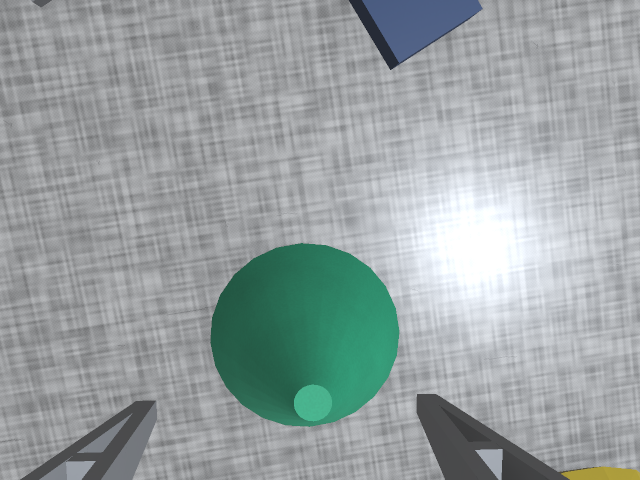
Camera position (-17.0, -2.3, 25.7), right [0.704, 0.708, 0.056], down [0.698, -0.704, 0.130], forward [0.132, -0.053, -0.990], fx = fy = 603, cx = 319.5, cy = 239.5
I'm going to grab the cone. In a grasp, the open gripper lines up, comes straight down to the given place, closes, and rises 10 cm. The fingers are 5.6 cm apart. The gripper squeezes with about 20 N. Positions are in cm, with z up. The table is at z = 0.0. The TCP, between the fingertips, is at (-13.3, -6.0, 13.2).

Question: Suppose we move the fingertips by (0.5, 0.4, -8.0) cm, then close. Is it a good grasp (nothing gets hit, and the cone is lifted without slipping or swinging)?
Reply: No.

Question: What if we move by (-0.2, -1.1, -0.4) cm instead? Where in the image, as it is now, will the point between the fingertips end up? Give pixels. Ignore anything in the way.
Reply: (247, 428)
